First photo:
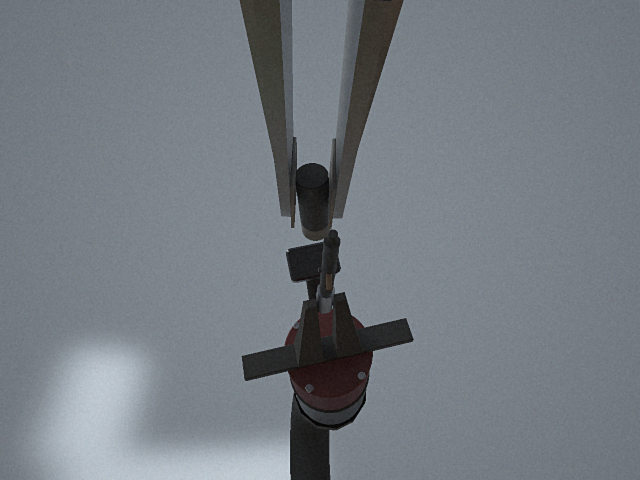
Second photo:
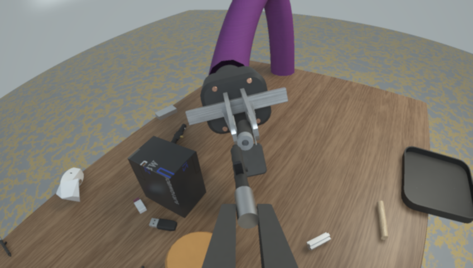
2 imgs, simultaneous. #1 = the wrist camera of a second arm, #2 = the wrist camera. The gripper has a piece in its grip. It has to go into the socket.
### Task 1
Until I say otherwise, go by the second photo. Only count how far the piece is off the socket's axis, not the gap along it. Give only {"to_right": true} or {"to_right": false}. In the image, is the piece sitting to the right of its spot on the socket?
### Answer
{"to_right": false}
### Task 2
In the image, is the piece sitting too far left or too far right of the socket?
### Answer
Left
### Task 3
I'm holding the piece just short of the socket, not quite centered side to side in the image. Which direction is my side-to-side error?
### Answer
Leftward.
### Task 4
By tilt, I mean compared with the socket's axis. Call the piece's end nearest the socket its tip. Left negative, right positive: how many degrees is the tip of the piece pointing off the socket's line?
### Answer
-5°
